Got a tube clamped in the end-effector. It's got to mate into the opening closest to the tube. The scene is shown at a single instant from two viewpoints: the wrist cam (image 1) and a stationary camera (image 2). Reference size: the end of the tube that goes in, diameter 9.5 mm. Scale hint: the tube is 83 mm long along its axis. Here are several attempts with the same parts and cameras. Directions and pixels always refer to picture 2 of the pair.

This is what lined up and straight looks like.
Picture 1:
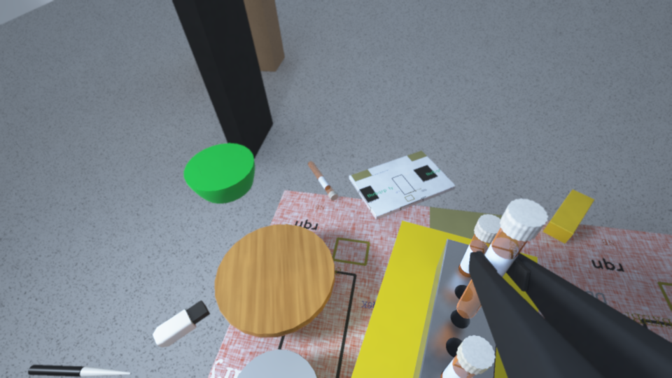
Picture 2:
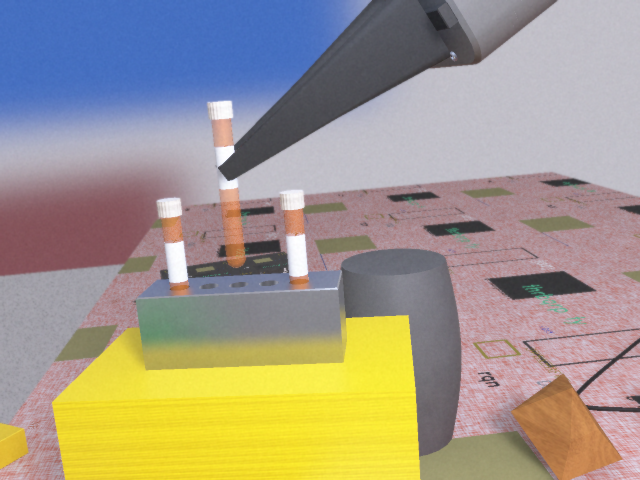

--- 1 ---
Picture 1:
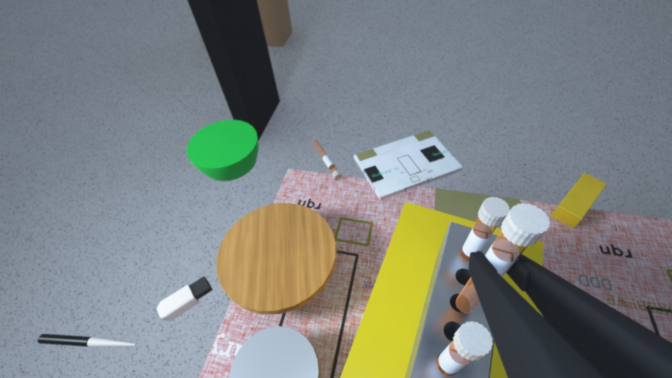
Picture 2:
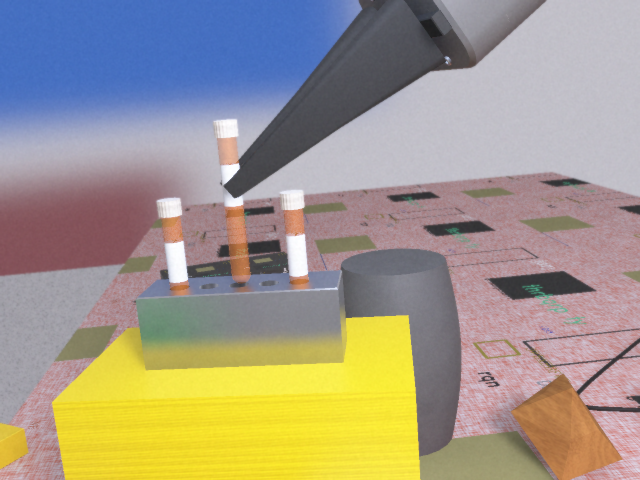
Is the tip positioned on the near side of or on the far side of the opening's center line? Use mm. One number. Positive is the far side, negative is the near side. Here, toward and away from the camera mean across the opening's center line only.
1.7
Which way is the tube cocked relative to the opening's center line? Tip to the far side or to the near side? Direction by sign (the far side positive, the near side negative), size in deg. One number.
0
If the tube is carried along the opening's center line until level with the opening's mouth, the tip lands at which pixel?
(242, 283)
